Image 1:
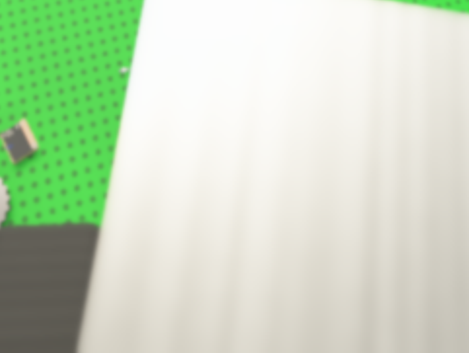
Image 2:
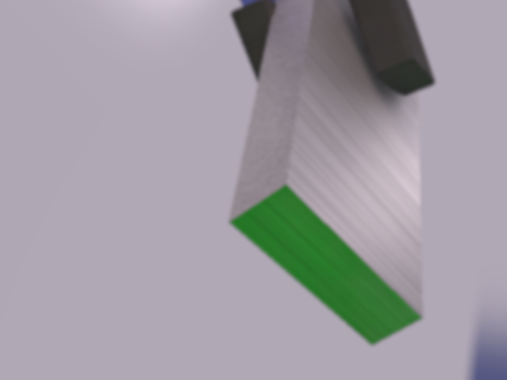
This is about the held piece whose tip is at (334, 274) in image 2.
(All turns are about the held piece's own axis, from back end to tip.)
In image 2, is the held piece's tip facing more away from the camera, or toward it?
toward
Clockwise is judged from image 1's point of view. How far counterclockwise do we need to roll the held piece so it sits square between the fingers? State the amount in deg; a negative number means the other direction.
11
